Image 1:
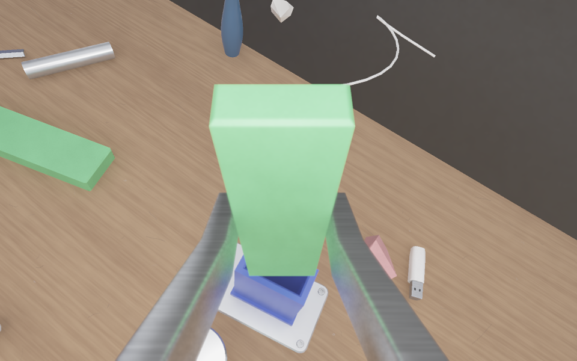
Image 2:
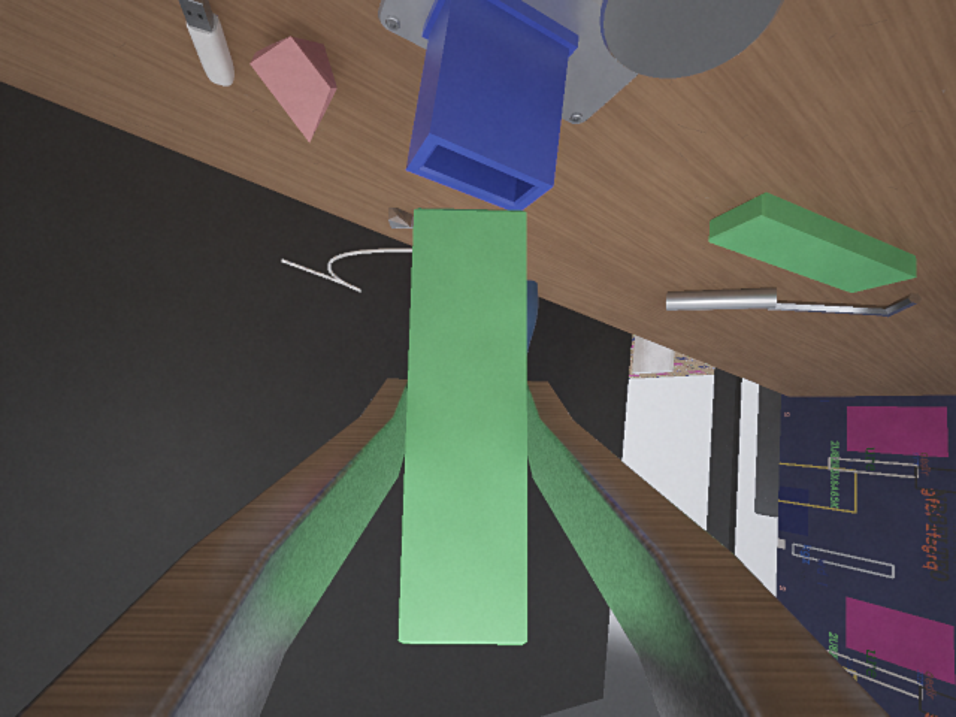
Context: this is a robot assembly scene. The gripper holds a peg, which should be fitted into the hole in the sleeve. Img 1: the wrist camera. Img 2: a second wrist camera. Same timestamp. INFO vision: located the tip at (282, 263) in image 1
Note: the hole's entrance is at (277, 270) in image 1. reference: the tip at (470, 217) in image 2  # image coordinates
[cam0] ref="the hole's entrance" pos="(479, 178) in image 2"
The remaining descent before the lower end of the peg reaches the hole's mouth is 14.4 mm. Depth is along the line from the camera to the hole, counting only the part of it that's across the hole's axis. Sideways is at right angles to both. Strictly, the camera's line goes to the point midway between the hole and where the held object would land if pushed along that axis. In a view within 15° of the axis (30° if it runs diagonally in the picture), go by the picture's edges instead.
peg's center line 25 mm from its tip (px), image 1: (282, 247)
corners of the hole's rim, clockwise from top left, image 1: (255, 246), (309, 273), (299, 294), (244, 267)
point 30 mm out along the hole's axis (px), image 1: (283, 253)
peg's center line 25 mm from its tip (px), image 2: (468, 293)
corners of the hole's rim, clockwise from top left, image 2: (437, 146), (535, 187), (513, 204), (422, 168)
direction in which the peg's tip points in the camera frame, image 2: [0.01, -0.99, 0.15]
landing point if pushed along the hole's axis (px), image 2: (476, 176)
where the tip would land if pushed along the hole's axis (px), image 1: (279, 271)
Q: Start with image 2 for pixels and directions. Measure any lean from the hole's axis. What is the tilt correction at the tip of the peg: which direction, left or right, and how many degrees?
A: Right, 7°
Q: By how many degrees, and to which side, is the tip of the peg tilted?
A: 7° to the left
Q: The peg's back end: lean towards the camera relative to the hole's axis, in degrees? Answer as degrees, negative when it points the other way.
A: 0
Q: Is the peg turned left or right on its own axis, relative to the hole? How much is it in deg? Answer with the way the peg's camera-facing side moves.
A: 25 deg left
